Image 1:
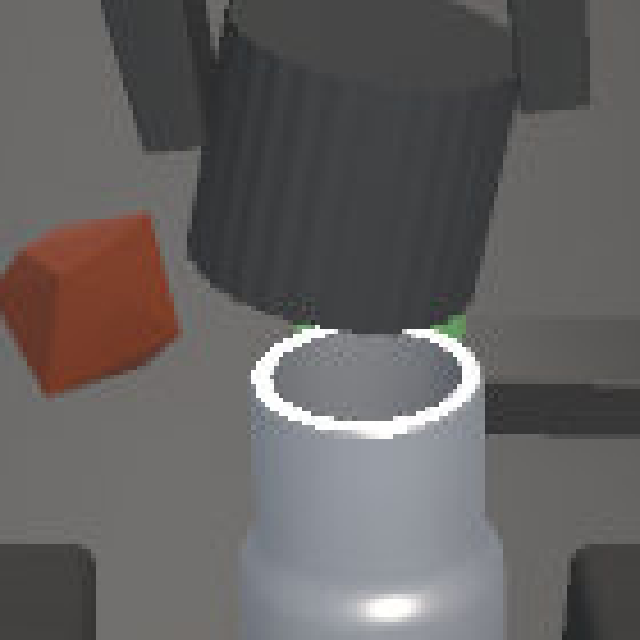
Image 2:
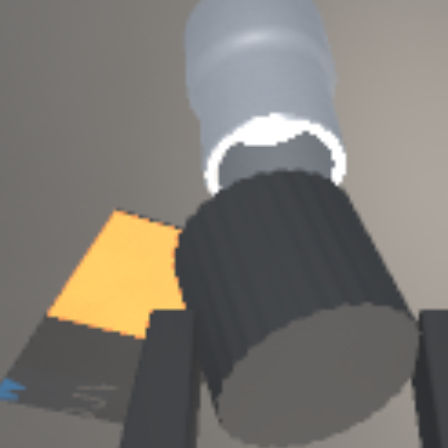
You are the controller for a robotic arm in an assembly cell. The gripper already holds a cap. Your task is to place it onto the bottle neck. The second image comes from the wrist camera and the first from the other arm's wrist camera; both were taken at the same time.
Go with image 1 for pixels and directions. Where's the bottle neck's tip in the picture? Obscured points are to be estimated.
[366, 374]
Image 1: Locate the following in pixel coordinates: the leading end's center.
[330, 266]
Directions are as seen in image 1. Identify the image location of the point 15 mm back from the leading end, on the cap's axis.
[355, 137]
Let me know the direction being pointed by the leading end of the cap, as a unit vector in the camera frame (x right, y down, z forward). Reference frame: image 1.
[-0.14, 0.89, 0.44]
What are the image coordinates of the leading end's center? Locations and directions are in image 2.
[265, 240]
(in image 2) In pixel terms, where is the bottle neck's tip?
[276, 171]
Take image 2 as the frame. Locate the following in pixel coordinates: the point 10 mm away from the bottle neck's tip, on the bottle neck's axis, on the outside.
[282, 214]
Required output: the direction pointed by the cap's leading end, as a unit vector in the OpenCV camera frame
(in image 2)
[-0.30, -0.54, 0.78]
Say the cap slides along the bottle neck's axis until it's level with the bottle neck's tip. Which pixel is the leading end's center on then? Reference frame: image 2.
[256, 179]
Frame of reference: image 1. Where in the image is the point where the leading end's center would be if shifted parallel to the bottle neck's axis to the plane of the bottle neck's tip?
[334, 381]
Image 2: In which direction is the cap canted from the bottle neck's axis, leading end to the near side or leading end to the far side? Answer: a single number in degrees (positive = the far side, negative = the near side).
0.7
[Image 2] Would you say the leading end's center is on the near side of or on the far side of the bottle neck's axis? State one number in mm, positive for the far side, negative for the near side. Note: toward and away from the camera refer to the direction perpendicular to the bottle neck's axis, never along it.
1.2
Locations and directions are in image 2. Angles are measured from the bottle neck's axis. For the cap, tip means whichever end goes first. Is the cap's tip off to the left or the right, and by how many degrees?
The left, 11.5°
